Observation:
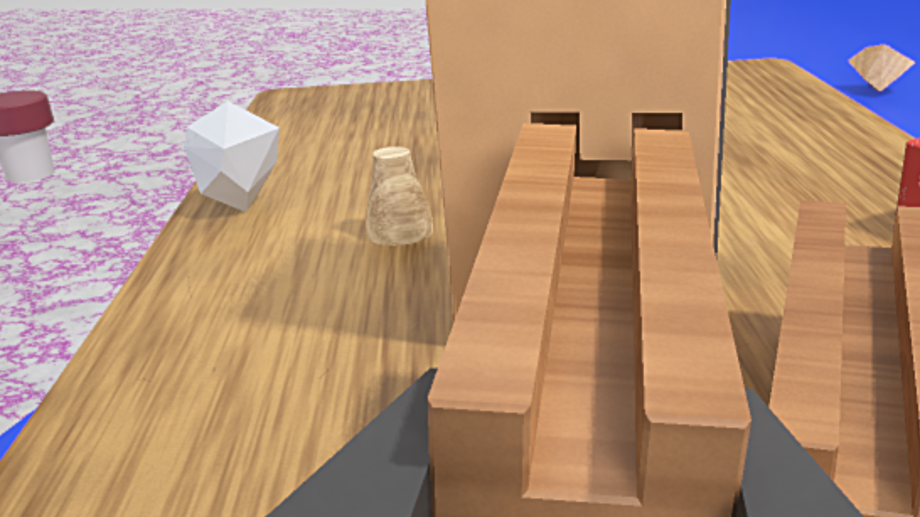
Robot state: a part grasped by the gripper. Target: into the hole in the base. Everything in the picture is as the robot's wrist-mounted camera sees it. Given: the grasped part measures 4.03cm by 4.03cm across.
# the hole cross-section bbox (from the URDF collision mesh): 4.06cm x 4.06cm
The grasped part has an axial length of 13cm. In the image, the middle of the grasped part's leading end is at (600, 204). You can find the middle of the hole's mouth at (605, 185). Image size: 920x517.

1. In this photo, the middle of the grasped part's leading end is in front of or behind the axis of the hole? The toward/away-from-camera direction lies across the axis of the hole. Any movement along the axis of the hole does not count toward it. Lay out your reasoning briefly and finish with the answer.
Tip at (600, 204), hole at (605, 185)
Gap along the axis ≈ 20.5 mm
Pushed straight in, it lands at (610, 178)
Its miss has a component of 8.3 px toward the viewer
Scale that way ≈ 3.48 px/mm
Offset = 8.3 / 3.48 = 2.4 mm
Answer: in front
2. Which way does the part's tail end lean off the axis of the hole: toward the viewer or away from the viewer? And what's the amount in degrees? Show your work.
If it were straight, the part would be seen about 21° from end-on
It's seen about 20° from end-on
Its tail end leans 21 - 20 = 1° toward the viewer, so its tip points away from the viewer
Answer: toward, 1°
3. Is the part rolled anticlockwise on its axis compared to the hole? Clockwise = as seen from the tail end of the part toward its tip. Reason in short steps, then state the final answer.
Across its tip, its midline runs from (524, 200) to (677, 208)
Matched to the hole, that would run from (524, 204) to (677, 203)
So it's rolled about 4° clockwise
Answer: no
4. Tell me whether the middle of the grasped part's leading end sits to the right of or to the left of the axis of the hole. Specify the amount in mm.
right, 0.4 mm
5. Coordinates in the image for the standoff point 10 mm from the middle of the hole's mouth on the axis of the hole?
(601, 197)
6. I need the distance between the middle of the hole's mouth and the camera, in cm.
26.5 cm
